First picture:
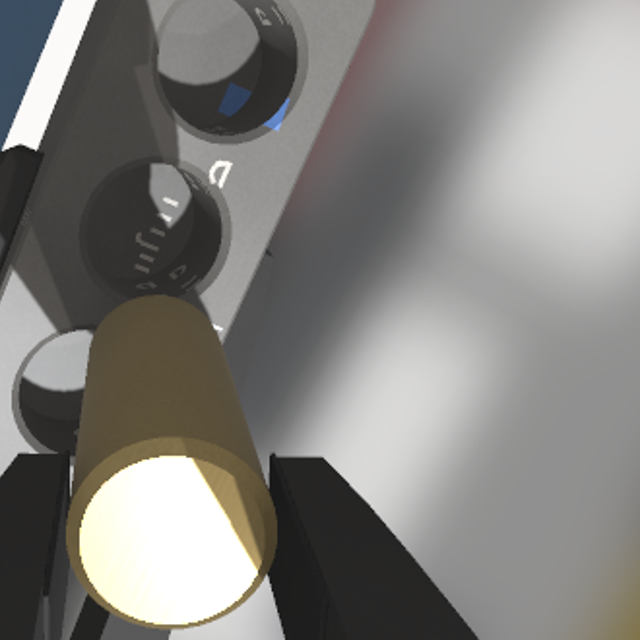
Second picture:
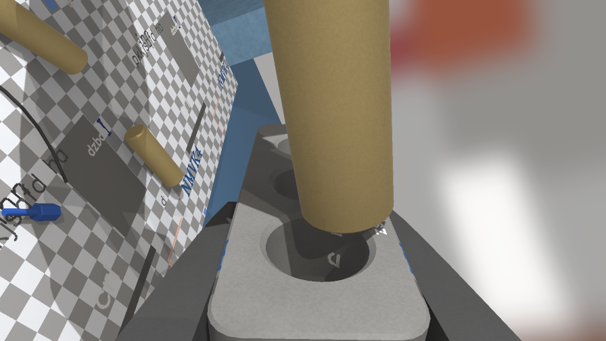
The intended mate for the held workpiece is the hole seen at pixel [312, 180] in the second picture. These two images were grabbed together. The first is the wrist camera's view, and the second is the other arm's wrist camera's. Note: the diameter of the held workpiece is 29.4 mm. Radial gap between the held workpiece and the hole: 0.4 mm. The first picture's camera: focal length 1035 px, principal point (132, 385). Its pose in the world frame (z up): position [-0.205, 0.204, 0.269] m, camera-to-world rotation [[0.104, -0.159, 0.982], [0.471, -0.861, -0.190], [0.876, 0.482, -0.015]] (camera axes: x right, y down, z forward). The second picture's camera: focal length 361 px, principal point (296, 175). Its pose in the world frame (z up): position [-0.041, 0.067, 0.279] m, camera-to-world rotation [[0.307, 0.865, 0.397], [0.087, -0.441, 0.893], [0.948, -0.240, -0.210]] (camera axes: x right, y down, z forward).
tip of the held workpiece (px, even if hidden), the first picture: (155, 358)
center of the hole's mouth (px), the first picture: (156, 235)
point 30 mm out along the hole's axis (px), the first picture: (190, 263)
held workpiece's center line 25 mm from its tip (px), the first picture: (158, 393)
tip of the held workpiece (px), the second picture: (346, 208)
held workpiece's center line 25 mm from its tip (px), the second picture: (339, 138)
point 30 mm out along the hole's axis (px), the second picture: (315, 103)
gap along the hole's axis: 0.27 cm
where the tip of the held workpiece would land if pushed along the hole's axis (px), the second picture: (346, 215)
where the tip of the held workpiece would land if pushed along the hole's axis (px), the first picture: (152, 355)

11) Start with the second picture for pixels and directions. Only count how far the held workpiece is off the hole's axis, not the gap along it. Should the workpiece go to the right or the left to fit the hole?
It should go to the left.

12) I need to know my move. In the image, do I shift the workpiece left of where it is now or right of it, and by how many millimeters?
Left of it, 12.9 mm

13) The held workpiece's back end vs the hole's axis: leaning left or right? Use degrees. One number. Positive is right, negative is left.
-10

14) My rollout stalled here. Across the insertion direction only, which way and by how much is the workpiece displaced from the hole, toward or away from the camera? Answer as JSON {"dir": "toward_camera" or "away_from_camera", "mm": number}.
{"dir": "toward_camera", "mm": 23.3}

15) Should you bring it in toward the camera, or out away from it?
Out away from it

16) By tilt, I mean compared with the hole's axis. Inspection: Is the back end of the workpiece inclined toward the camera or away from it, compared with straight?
The back end is inclined 5° toward the camera.

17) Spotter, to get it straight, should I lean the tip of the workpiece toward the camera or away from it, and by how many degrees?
Toward the camera, 5°

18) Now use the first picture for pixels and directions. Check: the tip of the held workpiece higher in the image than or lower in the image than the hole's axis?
lower

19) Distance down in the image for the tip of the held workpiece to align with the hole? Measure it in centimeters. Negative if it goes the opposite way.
-2.66
